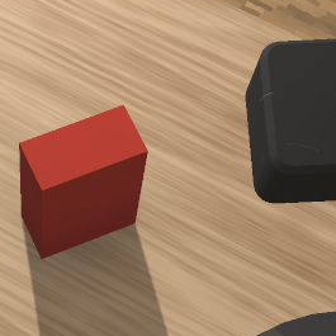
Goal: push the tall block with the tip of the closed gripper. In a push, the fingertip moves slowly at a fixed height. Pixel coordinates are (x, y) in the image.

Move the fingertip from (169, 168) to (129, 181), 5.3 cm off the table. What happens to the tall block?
It slides, and turns clockwise by about 15° (seen from above).
